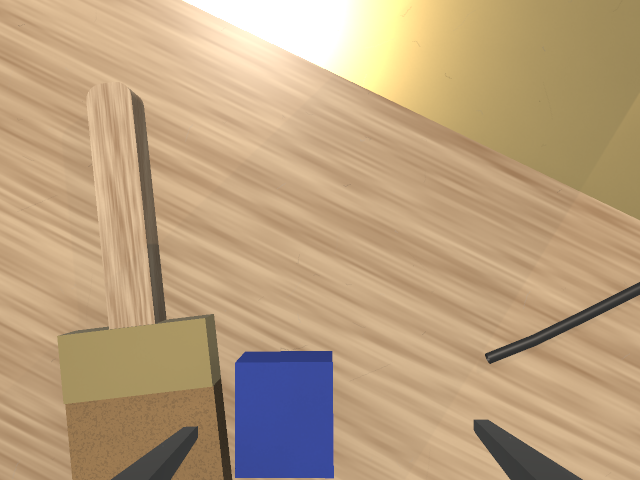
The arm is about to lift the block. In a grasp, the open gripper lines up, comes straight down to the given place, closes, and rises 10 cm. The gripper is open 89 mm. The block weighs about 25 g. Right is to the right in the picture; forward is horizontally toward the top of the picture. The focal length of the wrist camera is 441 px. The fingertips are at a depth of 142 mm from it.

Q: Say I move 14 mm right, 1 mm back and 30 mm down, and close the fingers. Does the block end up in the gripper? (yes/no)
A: no

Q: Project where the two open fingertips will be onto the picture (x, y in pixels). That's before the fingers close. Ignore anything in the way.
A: (256, 405) and (485, 399)

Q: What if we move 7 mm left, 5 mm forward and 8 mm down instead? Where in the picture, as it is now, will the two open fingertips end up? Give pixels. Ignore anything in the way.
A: (184, 406) and (445, 399)

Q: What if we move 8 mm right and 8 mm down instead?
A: (226, 423) and (488, 416)

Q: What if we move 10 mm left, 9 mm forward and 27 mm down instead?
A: (193, 379) and (423, 373)

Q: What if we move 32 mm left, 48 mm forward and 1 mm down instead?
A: (105, 283) and (372, 274)

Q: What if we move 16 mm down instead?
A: (211, 415) and (459, 408)
